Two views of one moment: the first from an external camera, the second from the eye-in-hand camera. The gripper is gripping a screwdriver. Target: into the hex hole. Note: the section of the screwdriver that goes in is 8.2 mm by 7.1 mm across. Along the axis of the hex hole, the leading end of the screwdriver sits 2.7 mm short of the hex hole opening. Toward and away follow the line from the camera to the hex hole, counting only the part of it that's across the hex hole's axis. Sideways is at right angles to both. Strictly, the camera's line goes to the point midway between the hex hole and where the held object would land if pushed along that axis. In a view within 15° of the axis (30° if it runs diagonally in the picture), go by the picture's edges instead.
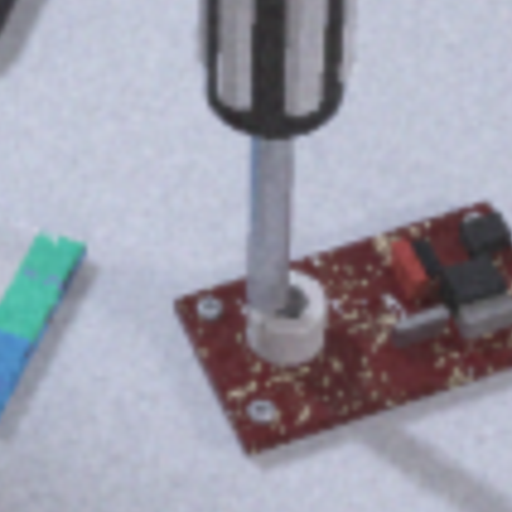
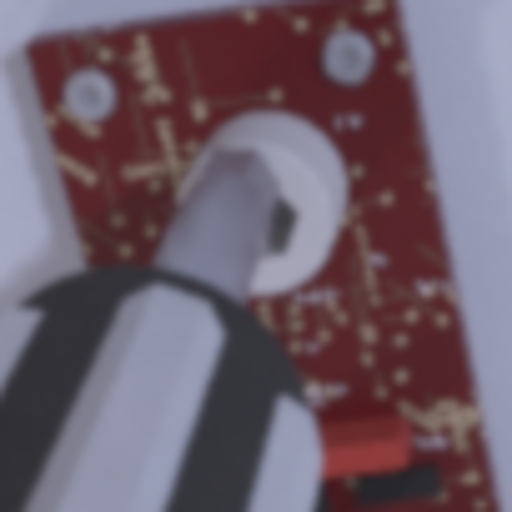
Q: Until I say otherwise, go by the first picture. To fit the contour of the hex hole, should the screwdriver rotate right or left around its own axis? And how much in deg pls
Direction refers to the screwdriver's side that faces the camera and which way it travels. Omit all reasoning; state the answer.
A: 8° right
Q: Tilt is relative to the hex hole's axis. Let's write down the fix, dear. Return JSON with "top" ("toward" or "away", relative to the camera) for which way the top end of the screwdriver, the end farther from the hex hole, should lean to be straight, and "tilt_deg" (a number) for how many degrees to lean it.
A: {"top": "toward", "tilt_deg": 3}
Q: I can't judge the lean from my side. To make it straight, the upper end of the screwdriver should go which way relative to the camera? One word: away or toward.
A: toward
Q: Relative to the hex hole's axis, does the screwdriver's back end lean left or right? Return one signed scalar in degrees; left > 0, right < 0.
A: 1
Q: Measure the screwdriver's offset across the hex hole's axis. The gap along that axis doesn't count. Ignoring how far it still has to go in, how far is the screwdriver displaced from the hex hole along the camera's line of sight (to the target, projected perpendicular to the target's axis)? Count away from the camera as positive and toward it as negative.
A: -2.0 mm
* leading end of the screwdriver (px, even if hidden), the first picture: [267, 300]
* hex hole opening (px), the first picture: [288, 301]
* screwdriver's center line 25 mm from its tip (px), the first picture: [270, 214]
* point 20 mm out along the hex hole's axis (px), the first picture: [293, 238]
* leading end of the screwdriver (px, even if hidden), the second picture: [239, 183]
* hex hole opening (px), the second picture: [254, 220]
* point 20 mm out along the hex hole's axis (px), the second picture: [218, 292]
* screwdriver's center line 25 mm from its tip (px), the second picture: [204, 271]
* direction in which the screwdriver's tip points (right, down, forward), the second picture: [-0.04, -0.50, 0.86]
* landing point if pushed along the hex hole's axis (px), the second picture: [243, 175]
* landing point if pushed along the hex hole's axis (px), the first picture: [266, 308]
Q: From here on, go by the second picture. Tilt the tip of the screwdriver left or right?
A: Right
